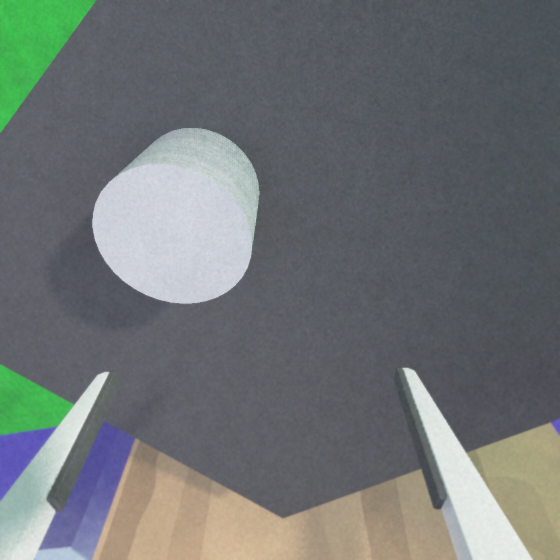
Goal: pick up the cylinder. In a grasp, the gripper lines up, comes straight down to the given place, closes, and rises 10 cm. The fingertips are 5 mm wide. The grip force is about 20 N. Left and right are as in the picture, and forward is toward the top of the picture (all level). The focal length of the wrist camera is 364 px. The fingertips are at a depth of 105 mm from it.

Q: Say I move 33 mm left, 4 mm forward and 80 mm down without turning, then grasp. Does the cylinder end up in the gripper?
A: Yes.

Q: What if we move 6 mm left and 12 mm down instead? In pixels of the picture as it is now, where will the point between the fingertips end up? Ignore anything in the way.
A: (238, 346)

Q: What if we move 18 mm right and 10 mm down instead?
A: (314, 350)

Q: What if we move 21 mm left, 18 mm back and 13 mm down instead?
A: (200, 381)

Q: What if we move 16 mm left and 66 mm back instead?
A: (220, 487)

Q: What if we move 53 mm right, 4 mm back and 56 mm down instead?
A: (389, 277)

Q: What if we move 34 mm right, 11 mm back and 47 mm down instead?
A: (345, 302)

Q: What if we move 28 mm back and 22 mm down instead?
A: (261, 378)
